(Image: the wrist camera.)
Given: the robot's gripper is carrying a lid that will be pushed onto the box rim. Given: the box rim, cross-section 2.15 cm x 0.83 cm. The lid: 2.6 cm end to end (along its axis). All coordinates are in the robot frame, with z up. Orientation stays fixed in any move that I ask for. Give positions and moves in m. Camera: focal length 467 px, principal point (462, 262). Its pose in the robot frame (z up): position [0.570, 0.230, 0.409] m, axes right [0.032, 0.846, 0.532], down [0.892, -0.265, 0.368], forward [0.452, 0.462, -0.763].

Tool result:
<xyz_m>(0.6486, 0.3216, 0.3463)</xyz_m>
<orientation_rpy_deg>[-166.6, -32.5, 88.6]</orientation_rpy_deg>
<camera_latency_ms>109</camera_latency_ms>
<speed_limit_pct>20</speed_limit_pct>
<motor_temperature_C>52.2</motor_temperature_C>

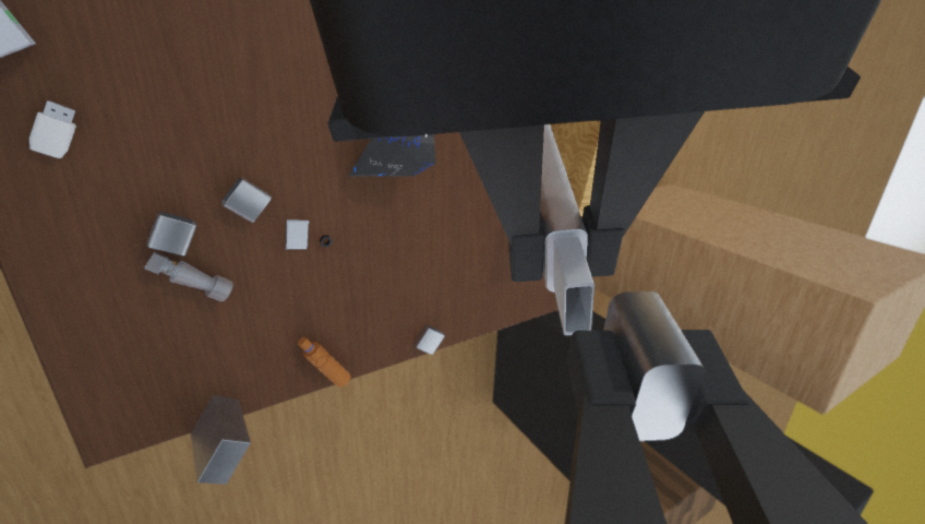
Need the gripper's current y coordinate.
0.3216
